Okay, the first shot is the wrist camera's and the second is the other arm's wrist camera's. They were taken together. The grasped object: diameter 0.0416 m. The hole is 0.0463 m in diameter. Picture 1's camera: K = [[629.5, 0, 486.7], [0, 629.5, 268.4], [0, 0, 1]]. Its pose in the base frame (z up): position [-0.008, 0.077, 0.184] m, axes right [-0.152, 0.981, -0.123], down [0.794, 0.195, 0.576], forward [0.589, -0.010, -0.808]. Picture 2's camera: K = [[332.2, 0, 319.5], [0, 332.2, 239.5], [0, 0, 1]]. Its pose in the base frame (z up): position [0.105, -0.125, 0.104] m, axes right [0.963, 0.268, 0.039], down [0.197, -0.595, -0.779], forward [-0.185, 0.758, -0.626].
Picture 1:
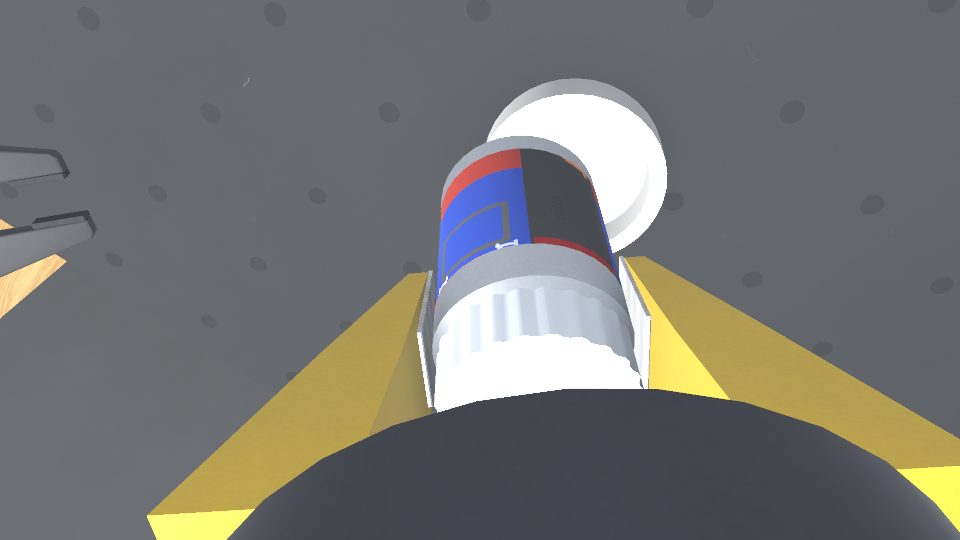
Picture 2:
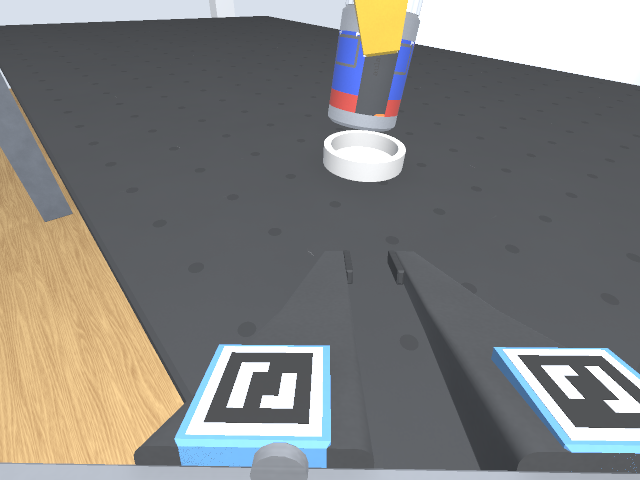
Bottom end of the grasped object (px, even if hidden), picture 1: (517, 200)
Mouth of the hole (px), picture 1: (570, 184)
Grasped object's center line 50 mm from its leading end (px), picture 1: (531, 331)
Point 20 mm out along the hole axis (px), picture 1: (569, 218)
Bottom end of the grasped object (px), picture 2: (360, 123)
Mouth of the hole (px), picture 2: (364, 145)
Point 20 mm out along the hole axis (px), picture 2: (368, 115)
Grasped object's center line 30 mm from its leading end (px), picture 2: (370, 69)
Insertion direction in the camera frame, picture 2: [-0.04, 0.78, 0.63]
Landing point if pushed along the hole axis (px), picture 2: (357, 153)
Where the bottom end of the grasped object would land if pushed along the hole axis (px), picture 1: (523, 168)
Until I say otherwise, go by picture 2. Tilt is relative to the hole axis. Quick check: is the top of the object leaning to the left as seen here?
No.
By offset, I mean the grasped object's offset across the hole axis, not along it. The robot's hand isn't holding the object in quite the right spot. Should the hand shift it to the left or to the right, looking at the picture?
It should shift it to the right.
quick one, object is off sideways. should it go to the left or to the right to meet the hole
to the right
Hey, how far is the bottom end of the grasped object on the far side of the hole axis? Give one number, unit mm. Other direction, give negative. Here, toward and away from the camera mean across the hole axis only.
-14.6
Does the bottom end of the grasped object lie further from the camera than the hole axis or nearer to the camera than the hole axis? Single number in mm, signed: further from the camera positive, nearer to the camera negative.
-14.6
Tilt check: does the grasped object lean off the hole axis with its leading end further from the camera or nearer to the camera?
Nearer
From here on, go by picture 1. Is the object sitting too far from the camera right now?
No
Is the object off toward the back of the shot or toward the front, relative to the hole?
Toward the front
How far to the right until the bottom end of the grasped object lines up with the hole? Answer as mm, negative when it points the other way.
+14.7
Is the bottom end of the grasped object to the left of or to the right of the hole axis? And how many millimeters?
Left, 14.7 mm
